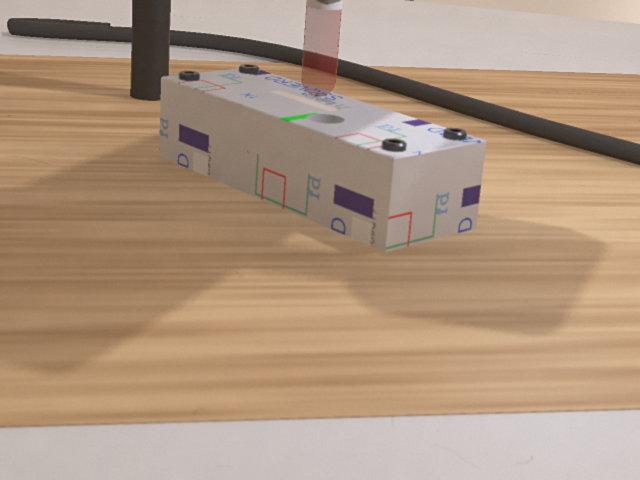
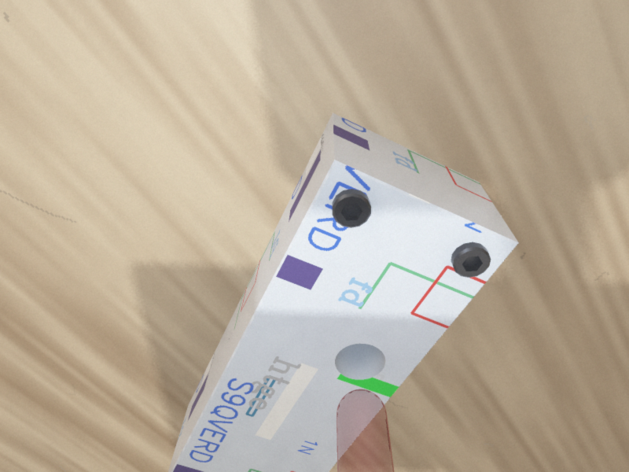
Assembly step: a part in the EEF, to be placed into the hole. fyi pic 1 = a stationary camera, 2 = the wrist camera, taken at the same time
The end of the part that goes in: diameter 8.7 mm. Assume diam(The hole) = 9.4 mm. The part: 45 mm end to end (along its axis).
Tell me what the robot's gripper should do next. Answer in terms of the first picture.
Shift the part 2 mm right and 1 mm closer to the camera. Then slide it straight in.
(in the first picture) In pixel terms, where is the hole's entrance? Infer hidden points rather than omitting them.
x=325, y=118
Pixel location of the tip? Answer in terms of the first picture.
x=317, y=95
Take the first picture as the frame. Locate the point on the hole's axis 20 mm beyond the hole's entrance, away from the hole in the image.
x=331, y=39
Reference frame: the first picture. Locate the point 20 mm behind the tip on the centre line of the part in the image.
x=323, y=15
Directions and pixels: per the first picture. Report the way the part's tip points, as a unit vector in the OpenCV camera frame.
[-0.07, 0.94, 0.34]
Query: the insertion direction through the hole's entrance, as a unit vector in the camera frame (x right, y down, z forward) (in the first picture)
[-0.07, 0.94, 0.34]
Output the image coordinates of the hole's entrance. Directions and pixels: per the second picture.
x=360, y=362
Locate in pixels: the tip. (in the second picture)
x=360, y=395
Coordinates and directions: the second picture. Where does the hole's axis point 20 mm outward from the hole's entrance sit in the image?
x=368, y=462
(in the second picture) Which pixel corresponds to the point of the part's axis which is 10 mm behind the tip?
x=363, y=445
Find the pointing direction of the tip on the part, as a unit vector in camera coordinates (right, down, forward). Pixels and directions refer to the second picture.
[0.02, -0.52, 0.85]
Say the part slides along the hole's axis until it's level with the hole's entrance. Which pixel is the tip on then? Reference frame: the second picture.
x=358, y=372
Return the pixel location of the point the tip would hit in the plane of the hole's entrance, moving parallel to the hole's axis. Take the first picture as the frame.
x=316, y=116
